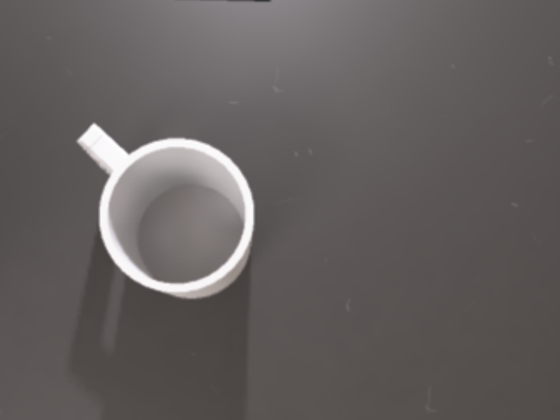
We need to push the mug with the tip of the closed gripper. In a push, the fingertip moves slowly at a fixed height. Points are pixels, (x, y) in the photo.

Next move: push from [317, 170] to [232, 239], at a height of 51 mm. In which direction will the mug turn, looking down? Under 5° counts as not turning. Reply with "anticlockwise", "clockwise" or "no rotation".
clockwise
